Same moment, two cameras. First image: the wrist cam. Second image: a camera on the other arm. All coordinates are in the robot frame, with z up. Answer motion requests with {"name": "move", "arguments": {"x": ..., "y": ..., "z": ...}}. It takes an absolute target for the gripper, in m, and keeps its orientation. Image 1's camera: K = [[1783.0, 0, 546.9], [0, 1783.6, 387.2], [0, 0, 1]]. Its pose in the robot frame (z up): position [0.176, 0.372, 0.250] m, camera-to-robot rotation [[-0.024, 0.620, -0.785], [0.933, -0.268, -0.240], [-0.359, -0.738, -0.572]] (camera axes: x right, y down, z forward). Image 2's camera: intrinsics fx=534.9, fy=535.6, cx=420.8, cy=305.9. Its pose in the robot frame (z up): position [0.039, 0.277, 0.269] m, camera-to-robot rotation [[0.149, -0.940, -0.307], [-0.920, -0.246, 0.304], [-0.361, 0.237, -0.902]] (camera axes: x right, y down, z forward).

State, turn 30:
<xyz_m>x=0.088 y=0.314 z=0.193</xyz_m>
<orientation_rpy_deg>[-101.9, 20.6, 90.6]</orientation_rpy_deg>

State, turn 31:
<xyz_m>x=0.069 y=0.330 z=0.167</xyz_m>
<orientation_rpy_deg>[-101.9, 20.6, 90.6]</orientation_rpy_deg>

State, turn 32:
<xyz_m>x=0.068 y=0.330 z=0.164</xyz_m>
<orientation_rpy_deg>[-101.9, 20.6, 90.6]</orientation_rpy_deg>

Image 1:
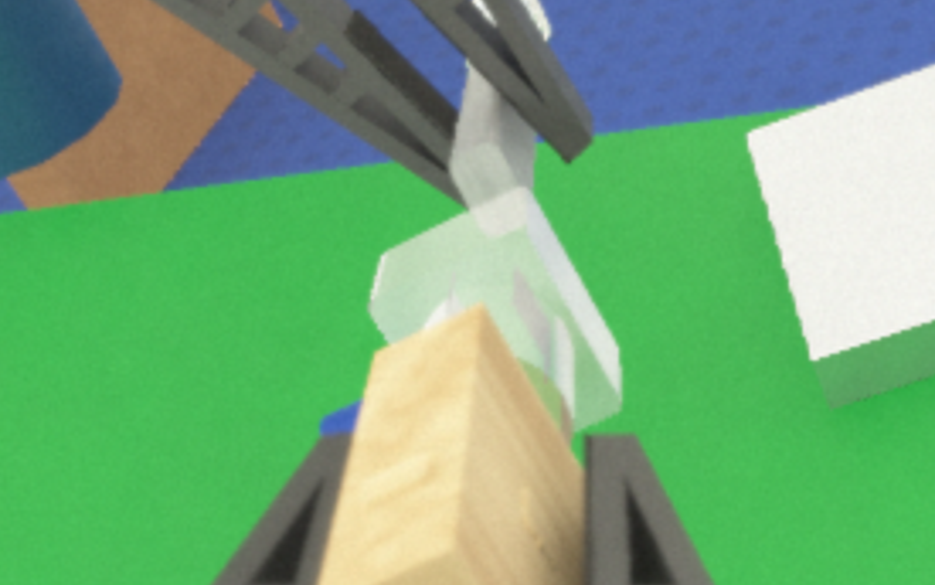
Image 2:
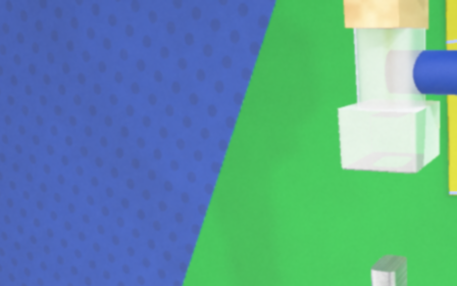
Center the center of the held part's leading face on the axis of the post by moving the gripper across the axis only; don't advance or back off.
{"name": "move", "arguments": {"x": 0.067, "y": 0.330, "z": 0.168}}

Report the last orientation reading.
[-101.9, 20.6, 90.6]
